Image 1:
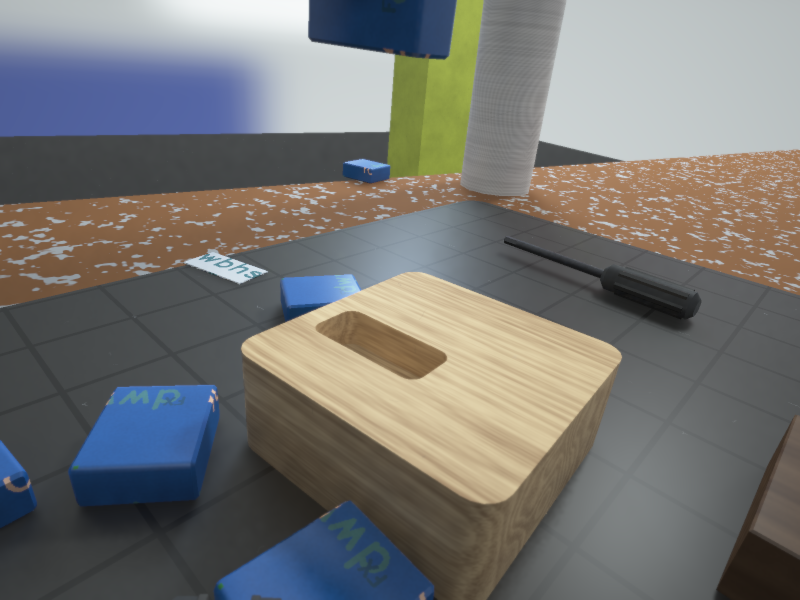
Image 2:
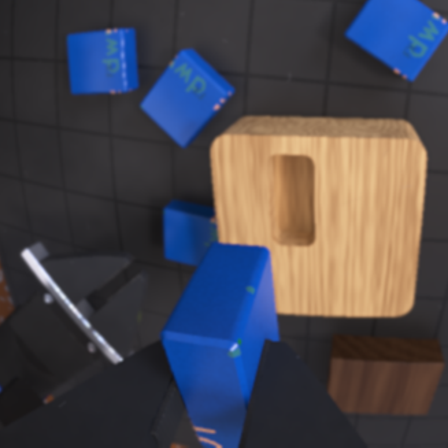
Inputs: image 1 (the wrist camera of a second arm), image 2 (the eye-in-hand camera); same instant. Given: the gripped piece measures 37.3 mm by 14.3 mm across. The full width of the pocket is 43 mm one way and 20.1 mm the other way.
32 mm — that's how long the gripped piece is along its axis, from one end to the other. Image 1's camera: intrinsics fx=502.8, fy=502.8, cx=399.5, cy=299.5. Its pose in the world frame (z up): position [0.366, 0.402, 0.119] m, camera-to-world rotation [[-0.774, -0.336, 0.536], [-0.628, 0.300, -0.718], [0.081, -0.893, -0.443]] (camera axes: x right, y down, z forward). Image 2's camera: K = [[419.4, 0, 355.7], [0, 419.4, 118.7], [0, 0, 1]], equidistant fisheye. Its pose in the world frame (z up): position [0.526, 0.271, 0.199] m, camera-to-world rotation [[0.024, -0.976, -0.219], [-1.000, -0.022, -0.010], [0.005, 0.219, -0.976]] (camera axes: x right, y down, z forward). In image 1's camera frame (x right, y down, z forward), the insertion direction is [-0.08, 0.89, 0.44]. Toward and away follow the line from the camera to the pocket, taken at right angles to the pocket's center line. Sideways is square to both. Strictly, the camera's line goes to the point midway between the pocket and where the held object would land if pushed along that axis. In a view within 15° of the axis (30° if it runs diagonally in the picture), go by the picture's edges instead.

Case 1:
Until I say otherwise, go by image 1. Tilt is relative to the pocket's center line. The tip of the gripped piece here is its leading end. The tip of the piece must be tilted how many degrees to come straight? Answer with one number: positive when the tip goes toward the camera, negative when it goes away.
+2°

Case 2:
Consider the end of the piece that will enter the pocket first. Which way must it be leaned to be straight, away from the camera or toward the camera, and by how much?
Toward the camera, 2°

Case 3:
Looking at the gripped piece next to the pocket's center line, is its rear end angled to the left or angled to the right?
right

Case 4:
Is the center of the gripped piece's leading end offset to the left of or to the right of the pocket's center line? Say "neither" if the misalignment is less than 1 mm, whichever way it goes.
left

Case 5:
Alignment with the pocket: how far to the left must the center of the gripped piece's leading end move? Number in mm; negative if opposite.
-6.2

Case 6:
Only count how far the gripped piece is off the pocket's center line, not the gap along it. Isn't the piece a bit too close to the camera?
No

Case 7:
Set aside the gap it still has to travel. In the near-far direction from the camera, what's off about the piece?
It's too far from the camera.
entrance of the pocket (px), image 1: (379, 341)
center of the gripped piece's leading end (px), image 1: (375, 50)
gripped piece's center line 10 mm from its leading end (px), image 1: (379, 5)
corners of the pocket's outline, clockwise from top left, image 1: (309, 327), (352, 308), (453, 356), (413, 383)
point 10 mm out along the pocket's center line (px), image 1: (381, 313)
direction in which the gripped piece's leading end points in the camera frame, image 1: [-0.11, 0.88, 0.47]
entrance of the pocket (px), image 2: (291, 202)
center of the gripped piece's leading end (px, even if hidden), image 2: (247, 305)
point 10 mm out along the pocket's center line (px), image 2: (288, 212)
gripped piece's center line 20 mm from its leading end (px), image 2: (228, 364)
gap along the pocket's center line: 82.3 mm
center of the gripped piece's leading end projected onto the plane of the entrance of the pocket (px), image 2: (292, 183)
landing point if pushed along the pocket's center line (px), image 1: (360, 331)
